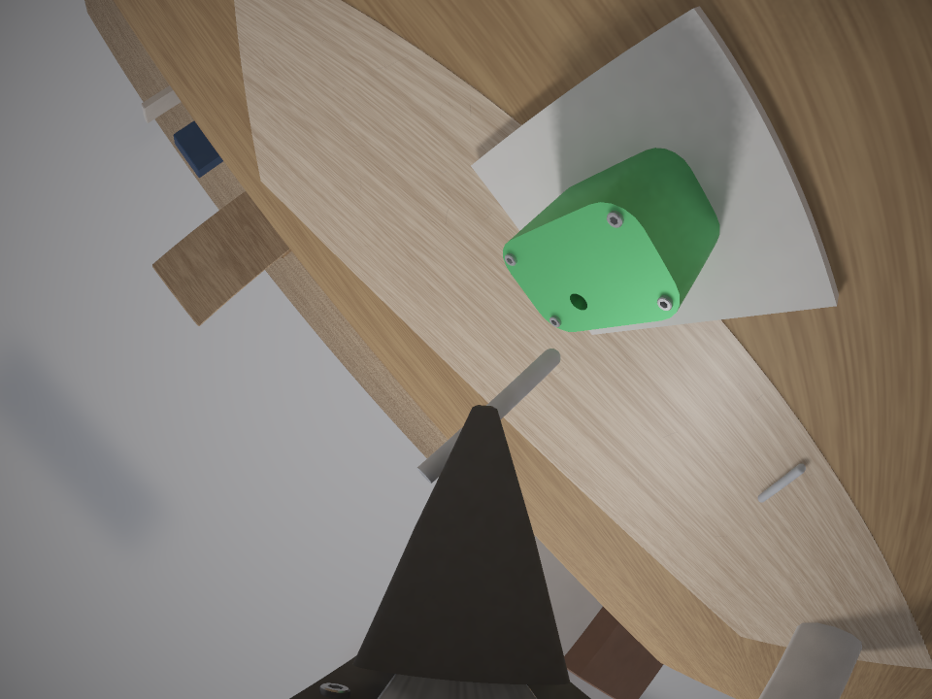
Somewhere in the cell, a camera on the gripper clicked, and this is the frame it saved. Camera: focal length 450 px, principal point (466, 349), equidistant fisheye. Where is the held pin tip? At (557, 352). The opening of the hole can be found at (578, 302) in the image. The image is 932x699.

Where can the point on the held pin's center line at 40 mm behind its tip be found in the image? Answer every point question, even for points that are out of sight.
(434, 466)
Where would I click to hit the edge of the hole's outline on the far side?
(574, 306)
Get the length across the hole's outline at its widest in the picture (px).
21 px
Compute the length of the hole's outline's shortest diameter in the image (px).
12 px
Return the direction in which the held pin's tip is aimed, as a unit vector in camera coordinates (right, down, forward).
[0.72, -0.60, 0.35]
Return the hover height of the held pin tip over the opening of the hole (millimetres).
25 mm
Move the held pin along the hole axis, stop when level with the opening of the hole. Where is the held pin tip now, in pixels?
(607, 290)
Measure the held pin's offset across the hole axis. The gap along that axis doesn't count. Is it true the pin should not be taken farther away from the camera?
No
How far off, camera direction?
12 mm too close to the camera.
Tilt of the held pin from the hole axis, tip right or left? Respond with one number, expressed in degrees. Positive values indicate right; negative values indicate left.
5.6
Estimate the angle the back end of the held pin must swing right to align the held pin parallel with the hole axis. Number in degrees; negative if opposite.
5.6
